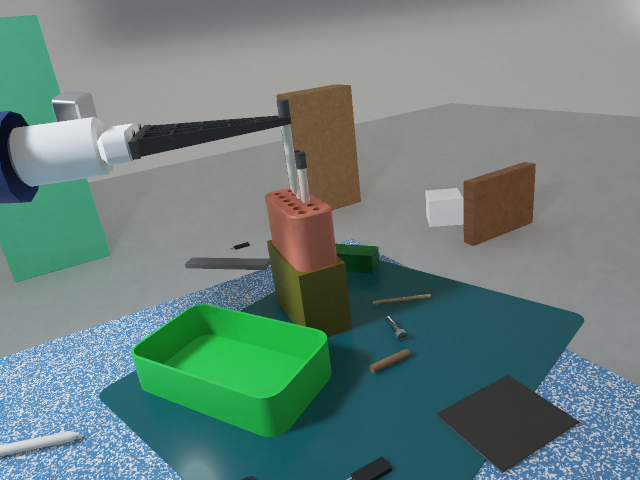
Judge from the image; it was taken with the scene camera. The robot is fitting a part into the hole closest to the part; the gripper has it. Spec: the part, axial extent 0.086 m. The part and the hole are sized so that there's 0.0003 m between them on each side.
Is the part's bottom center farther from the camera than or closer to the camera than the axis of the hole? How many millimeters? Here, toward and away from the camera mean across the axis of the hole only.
Hard to tell from this view: somewhere between 10 mm closer and 3 mm farther. A closer look or another angle would help.
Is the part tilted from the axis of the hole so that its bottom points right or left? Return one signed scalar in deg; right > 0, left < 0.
0
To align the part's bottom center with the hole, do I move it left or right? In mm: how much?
0 mm
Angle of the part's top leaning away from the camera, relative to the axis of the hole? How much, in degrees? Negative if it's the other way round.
-2
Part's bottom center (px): [295, 194]
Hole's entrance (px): [297, 208]
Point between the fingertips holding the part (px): [289, 119]
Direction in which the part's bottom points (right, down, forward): [0.11, 0.90, 0.42]
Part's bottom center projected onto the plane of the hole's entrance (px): [297, 208]
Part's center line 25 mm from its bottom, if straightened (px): [291, 168]
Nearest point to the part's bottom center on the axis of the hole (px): [295, 194]
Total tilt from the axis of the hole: 2°
